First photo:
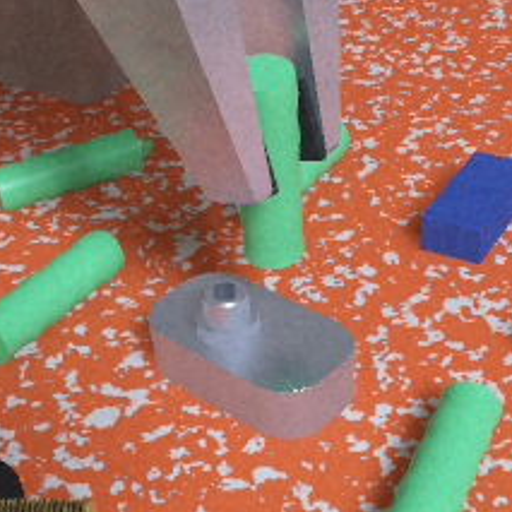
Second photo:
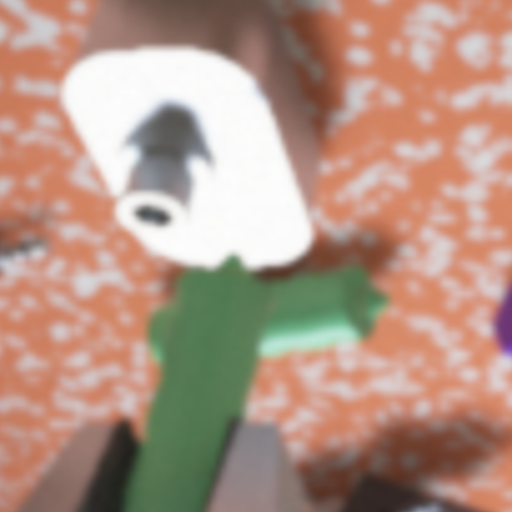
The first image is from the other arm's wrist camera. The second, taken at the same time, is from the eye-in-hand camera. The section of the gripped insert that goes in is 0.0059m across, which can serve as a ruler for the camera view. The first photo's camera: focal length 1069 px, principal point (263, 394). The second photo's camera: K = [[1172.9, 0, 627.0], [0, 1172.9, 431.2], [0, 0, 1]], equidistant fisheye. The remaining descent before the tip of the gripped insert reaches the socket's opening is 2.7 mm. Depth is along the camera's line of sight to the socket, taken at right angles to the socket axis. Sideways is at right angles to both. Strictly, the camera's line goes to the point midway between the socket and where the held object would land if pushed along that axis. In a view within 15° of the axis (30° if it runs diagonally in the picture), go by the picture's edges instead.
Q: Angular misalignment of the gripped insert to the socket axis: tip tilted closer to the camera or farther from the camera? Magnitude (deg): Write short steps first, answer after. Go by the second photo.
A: Tip at (235, 253)
30 mm back along its center line: (185, 469)
If it were straight, that would be at (198, 463)
The difference has a component of 10.3 px farther from the camera
At about 2.86 px/mm, that's 10.3 / 2.86 = 3.6 mm
Its rear end leans asin(3.6 / 30) = 7° that way, so its tip points closer to the camera
Answer: 7° closer
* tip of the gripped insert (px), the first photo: (275, 266)
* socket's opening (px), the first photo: (224, 291)
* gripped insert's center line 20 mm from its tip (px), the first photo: (270, 193)
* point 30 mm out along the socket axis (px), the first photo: (210, 169)
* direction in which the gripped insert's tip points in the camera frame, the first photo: [0.06, 0.65, 0.76]
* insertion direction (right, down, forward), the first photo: [0.07, 0.74, 0.67]
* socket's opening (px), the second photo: (152, 215)
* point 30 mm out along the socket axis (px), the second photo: (106, 423)
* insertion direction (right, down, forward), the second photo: [0.01, -0.91, 0.41]
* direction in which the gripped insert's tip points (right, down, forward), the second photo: [0.10, -0.94, 0.32]
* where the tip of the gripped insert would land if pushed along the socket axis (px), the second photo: (239, 237)
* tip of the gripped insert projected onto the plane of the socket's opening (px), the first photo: (275, 276)
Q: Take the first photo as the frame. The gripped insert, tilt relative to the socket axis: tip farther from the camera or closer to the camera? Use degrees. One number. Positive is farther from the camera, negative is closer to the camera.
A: 7
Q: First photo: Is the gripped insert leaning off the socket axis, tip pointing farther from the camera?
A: yes
